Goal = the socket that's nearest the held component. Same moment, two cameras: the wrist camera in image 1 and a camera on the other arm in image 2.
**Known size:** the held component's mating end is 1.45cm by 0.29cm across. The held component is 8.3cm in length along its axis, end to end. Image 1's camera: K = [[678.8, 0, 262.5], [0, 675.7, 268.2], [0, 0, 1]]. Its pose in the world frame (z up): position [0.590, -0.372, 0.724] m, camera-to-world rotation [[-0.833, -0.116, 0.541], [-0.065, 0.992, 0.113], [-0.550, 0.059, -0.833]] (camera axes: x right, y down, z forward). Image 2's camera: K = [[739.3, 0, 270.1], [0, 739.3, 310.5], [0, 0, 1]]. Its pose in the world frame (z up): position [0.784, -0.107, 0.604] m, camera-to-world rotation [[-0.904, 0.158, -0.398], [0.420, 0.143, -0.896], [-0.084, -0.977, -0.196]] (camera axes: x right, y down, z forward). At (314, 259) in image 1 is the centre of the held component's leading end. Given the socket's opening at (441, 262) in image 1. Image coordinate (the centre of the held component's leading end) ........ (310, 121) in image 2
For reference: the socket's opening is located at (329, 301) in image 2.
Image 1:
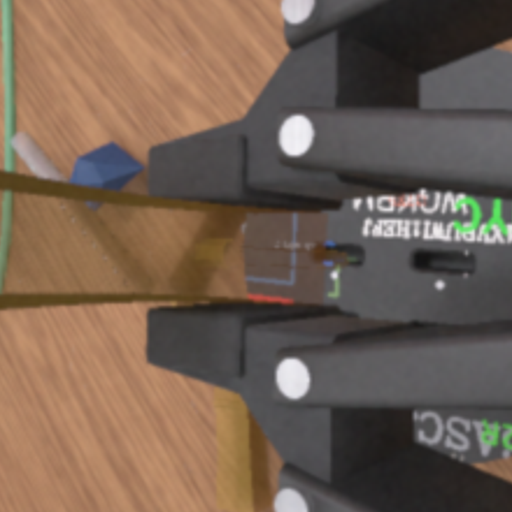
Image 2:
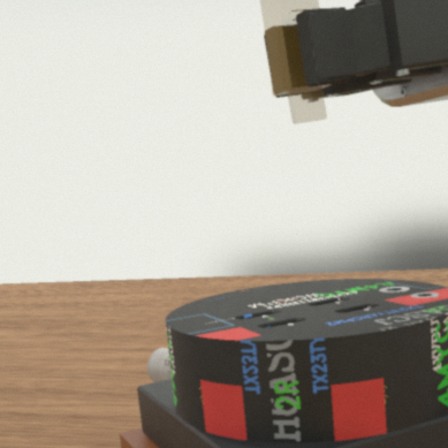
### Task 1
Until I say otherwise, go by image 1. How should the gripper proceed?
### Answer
Tilt the held component's tail end 5 degrees down in the image and 4 degrees closer to the camera, pivoting on its tip. Roll it 2 degrees clockwise, as seen from its tail end. Shift the held component 0.4 cm down in the image. Then guide it straight in.

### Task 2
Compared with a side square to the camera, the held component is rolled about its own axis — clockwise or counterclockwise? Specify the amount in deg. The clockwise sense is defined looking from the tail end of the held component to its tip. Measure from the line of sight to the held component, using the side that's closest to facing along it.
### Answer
1 degree counterclockwise
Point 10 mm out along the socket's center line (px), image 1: (428, 264)
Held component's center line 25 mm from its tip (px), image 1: (222, 254)
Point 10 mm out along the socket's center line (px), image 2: (327, 276)
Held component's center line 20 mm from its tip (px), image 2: (300, 67)
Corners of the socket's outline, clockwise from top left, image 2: (307, 304), (343, 297), (350, 298), (314, 305)
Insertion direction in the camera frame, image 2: [0.08, 0.98, 0.20]
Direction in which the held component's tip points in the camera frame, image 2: [0.19, 0.97, 0.17]
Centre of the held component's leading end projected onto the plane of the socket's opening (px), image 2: (323, 300)
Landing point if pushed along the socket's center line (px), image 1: (441, 247)
